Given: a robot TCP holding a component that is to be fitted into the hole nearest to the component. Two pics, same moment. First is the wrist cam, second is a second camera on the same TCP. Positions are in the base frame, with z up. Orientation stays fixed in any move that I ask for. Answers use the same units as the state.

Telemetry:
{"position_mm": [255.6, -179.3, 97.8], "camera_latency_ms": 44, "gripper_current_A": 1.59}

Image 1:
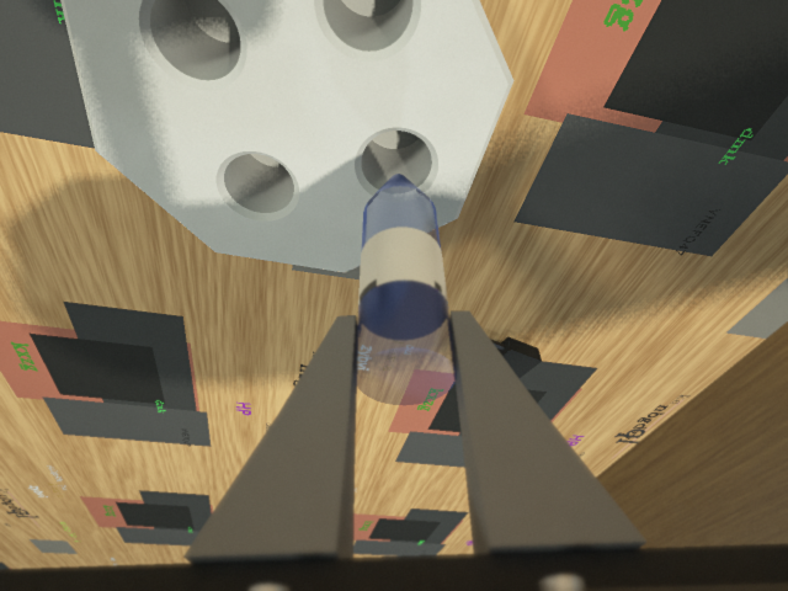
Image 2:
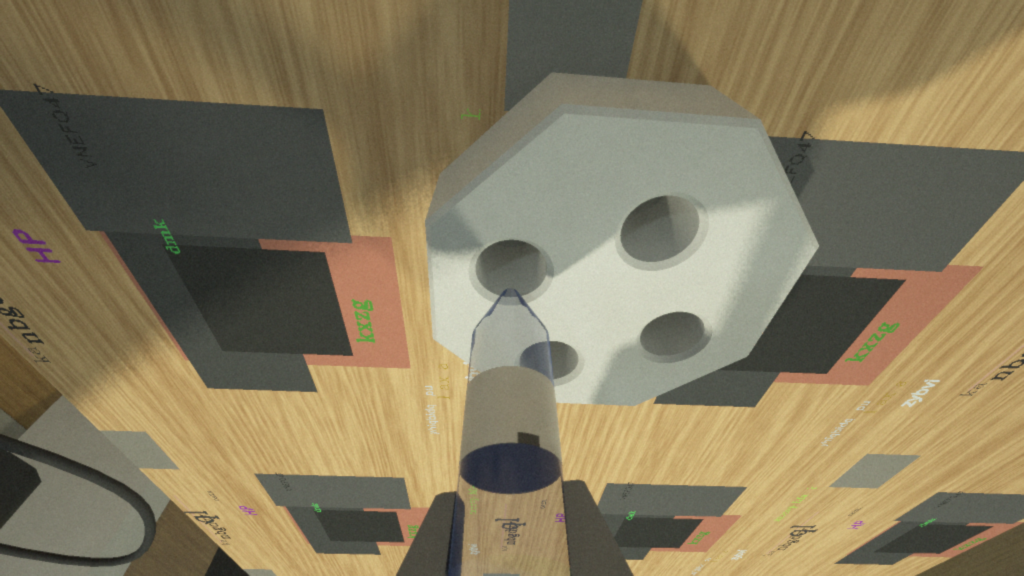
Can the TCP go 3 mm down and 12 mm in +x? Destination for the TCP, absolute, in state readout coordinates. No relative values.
[267.6, -179.3, 94.8]
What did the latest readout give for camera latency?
44 ms
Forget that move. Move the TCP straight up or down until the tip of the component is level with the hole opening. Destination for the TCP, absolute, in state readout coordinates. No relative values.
[255.6, -179.3, 88.9]
